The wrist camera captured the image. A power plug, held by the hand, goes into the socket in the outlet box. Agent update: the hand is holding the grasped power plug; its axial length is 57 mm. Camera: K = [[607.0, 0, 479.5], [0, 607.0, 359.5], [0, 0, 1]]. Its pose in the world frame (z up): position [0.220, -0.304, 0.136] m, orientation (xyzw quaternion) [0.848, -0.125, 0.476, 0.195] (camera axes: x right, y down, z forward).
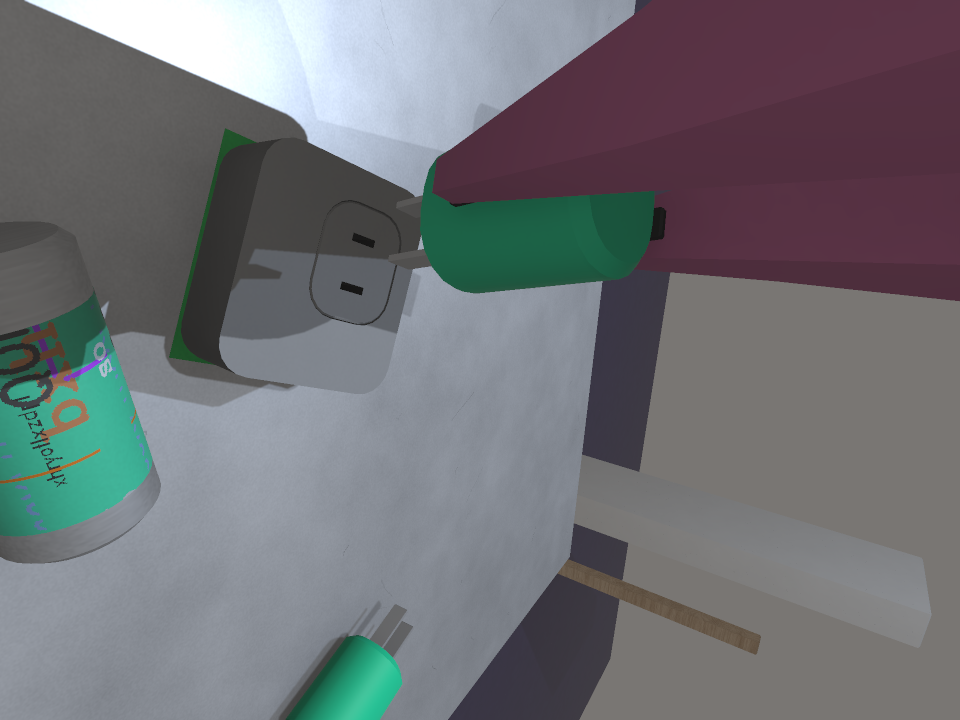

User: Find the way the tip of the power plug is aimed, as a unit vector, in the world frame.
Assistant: [0.13, -0.28, -0.95]
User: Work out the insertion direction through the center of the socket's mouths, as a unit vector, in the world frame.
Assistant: [0.23, -0.14, -0.96]
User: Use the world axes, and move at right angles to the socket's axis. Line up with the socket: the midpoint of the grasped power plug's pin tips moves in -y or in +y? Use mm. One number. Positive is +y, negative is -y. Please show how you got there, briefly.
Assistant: Move down in the image ≈ 7.7 mm, along [-0.31, -0.95, 0.06]
Move away from the camera ≈ 1.3 mm, along [0.92, -0.29, 0.26]
y: 7.7 × -0.95 + 1.3 × -0.29 = -7.7 mm
So: -7.7
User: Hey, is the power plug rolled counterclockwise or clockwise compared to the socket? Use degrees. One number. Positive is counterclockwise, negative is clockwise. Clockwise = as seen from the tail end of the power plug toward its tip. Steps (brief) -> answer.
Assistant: Across its tip, its midline runs from (397, 265) to (406, 207)
Matched to the socket, that would run from (398, 266) to (405, 207)
So it's rolled about 1° clockwise
So: -1
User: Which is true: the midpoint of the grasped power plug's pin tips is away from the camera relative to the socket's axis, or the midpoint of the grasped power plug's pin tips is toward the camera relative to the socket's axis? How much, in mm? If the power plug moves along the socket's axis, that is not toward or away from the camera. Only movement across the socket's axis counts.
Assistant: Toward, 1.3 mm
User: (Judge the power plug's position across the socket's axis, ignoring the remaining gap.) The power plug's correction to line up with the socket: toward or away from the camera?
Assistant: Away
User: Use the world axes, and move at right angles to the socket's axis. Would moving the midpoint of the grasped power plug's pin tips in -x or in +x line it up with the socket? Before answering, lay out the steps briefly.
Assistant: Move down in the image ≈ 7.7 mm, along [-0.31, -0.95, 0.06]
Move away from the camera ≈ 1.3 mm, along [0.92, -0.29, 0.26]
x: 7.7 × -0.31 + 1.3 × 0.92 = -1.2 mm
So: -x
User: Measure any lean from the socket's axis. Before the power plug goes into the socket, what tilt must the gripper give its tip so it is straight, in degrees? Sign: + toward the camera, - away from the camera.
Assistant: -3°
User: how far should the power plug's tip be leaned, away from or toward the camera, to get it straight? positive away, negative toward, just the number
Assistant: +3°
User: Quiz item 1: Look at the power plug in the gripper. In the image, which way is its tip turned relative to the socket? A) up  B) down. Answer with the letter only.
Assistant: B
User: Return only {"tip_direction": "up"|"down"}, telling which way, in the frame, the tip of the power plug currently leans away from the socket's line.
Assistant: {"tip_direction": "down"}
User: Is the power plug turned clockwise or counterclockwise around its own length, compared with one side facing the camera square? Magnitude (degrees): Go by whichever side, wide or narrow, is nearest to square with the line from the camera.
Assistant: Clockwise, 28°
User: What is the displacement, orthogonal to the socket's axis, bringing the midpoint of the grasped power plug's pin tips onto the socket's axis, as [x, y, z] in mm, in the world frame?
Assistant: [-1.1, -7.6, 0.8]
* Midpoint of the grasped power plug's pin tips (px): (401, 236)
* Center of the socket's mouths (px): (357, 264)
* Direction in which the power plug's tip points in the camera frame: [-0.74, 0.00, 0.67]
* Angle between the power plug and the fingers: 0°
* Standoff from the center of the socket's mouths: 19.4 mm
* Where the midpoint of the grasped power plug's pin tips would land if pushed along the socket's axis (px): (354, 233)
